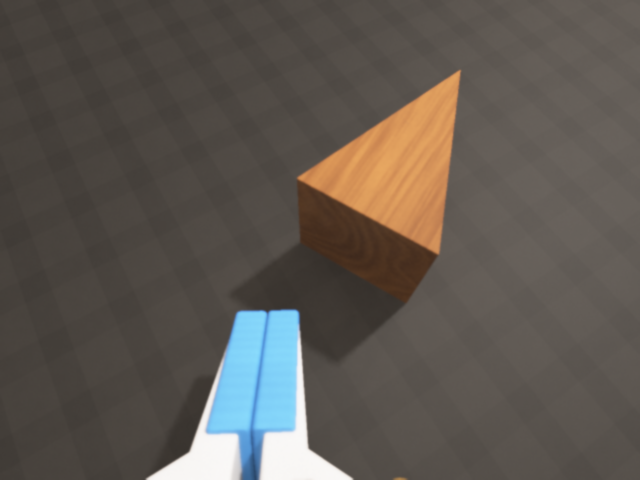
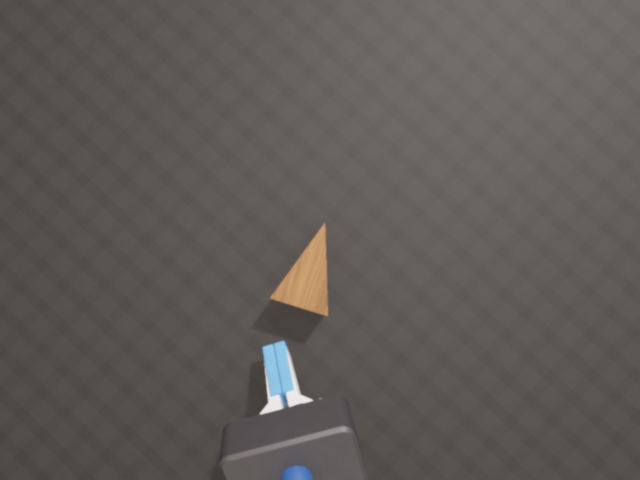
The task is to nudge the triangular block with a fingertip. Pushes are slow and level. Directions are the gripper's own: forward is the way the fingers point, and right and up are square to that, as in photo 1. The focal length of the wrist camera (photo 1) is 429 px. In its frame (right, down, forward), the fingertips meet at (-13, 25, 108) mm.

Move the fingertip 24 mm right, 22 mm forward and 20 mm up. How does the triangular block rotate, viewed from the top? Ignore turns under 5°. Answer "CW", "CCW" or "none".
none

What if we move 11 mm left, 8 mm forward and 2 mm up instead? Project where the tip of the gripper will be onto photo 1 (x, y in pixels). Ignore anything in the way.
(228, 317)
